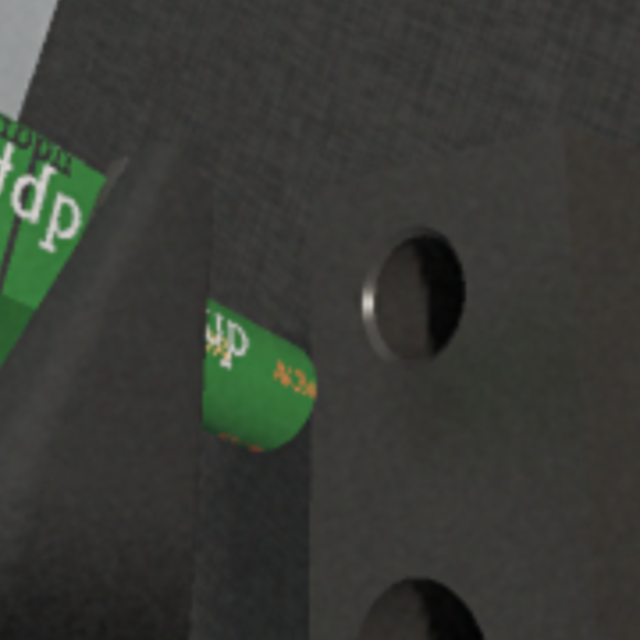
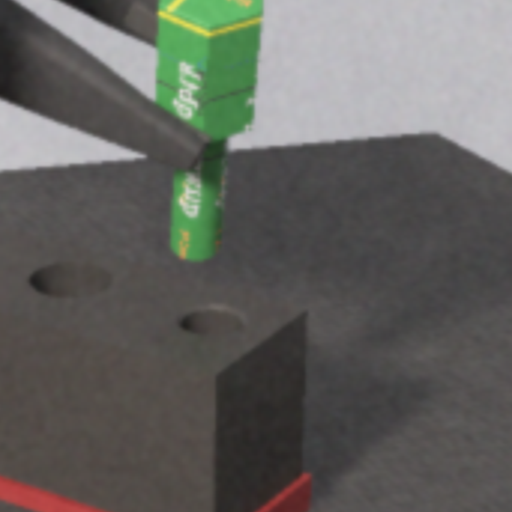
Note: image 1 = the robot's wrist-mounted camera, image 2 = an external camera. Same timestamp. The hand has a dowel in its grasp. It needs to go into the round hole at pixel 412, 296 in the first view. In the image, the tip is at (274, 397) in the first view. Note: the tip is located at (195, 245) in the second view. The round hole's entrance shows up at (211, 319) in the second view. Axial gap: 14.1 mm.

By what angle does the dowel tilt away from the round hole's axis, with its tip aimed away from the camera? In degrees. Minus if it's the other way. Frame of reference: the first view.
12

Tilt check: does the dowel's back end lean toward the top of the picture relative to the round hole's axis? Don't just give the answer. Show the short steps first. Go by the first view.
Tip at (274, 397)
30 mm back along its center line: (126, 327)
If it were straight, that would be at (71, 390)
The difference has a component of 68.3 px toward the top of the picture
At about 9.52 px/mm, that's 68.3 / 9.52 = 7.2 mm
Its back end leans asin(7.2 / 30) = 14° that way, so its tip points toward the bottom of the picture
Answer: Yes

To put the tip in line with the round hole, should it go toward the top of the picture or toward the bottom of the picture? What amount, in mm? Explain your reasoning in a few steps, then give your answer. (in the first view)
Tip at (274, 397), round hole at (412, 296)
Gap along the axis ≈ 14.1 mm
Pushed straight in, it lands at (352, 400)
Its miss has a component of 108.4 px toward the bottom of the picture
Scale that way ≈ 7.72 px/mm
Offset = 108.4 / 7.72 = 14.0 mm
Answer: Up, 14.0 mm

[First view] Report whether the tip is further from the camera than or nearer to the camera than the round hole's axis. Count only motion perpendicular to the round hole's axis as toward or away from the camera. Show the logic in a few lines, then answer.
The first view: tip at (274, 397), round hole at (412, 296)
The second view: tip at (195, 245), round hole at (211, 319)
Let g be the gap along the axis, d the offset away from the first view's camera, and s the offset downward in the first view
s ≈ 14.0 mm
In the first view it looks 15.8 mm out along the axis: 0.68 g + 0.73 d - 0.04 s = 15.8
In the second view it looks -4.5 mm across the axis (right is positive): 0.66 d - 0.76 s = -4.5
Solving: g = 14.1 mm, d = 9.3 mm
Answer: Further
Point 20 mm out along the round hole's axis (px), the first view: (302, 282)
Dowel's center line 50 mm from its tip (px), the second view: (205, 99)
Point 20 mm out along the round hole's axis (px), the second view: (212, 250)
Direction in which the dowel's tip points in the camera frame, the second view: [0.00, 0.63, 0.78]
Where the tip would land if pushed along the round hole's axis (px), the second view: (195, 293)
